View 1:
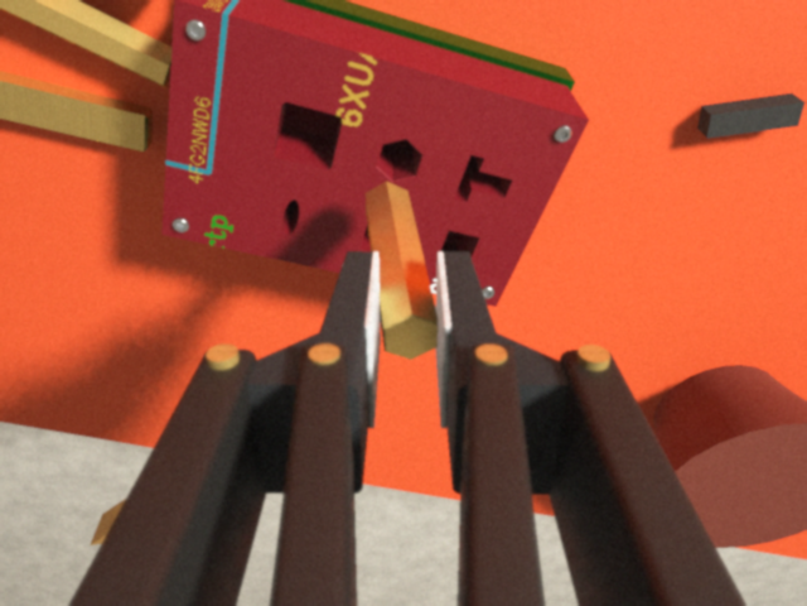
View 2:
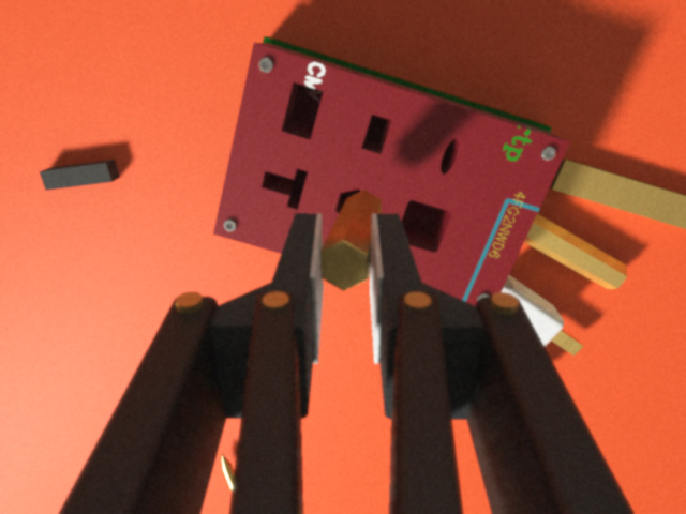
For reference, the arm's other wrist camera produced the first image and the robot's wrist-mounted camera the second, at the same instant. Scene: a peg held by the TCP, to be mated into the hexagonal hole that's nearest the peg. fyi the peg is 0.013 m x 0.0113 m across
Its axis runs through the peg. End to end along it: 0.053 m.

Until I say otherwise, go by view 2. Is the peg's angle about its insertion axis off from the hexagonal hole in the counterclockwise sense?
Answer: Yes.
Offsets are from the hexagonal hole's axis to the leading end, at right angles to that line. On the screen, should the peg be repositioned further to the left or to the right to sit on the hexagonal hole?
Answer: It should be repositioned further to the left.
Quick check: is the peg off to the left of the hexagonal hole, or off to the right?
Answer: It's off to the right.
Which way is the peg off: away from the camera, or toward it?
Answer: toward
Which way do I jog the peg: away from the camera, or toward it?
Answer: away
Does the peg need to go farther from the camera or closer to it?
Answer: Farther from the camera, by 4.1 mm.
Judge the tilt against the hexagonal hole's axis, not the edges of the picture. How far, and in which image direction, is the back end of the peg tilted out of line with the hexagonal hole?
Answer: 5° to the left
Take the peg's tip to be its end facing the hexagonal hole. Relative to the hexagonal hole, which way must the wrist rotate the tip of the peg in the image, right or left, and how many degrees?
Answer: Left, 5 degrees
